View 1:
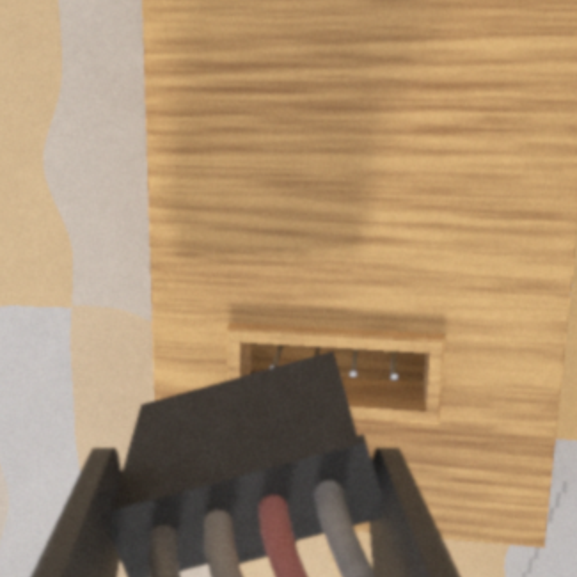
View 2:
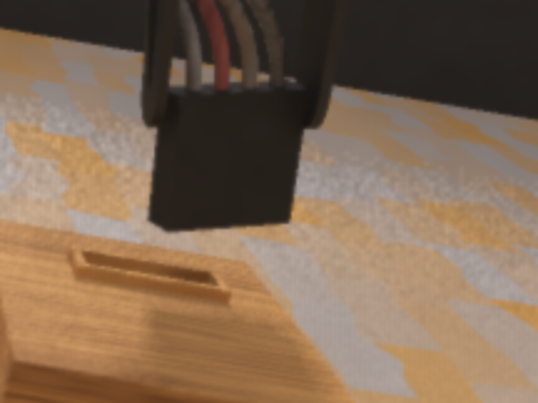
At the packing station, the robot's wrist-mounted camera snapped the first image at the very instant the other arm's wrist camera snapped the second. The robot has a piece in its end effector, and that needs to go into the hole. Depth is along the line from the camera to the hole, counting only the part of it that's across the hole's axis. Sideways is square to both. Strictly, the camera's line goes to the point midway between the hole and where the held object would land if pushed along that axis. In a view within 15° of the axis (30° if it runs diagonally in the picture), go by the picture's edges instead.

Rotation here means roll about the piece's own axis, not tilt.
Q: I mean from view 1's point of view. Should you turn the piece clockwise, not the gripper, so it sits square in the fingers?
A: Yes
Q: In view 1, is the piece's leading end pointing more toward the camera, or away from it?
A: Away
